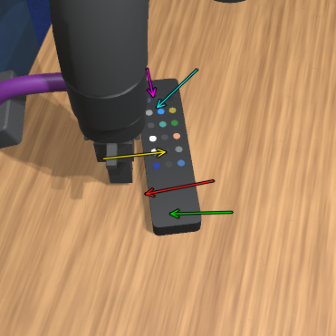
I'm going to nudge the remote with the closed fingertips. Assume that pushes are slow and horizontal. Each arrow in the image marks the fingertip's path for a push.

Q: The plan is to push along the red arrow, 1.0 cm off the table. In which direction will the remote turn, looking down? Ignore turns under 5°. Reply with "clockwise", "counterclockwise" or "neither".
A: clockwise
